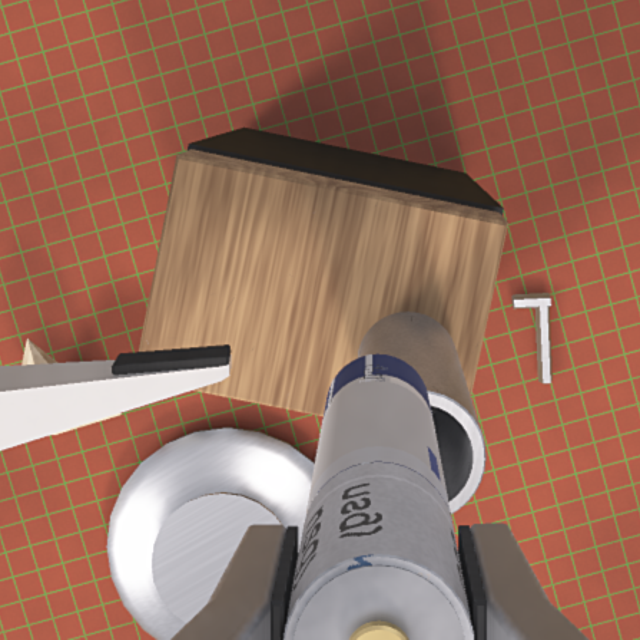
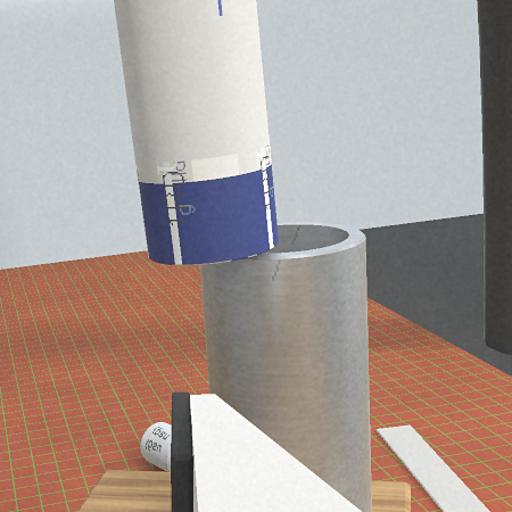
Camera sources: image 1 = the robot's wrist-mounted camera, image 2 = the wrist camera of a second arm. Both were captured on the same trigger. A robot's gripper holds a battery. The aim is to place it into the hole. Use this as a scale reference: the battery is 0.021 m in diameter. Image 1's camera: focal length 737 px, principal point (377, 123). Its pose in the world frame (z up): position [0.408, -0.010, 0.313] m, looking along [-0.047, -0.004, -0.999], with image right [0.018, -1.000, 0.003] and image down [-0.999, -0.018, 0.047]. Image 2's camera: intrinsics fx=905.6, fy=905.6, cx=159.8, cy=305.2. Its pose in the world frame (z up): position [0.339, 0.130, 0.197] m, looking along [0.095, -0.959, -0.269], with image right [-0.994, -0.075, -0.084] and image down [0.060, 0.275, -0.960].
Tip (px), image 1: (377, 404)
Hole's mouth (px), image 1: (418, 457)
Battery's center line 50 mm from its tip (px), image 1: (378, 546)
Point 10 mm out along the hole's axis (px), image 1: (421, 483)
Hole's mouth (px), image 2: (280, 238)
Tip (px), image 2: (213, 250)
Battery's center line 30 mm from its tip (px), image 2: (191, 57)
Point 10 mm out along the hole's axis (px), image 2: (277, 178)
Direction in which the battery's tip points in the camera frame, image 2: [0.13, 0.96, 0.27]
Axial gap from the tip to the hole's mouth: 0.6 mm
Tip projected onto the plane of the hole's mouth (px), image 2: (213, 253)
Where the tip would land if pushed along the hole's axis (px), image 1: (377, 403)
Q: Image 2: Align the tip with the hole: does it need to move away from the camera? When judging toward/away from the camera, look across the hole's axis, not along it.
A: Yes
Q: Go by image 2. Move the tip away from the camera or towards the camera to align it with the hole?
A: Away
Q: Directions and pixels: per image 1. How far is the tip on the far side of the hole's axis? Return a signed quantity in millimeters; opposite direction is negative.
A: -11.8
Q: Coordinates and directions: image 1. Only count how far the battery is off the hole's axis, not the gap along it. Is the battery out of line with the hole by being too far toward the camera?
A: Yes
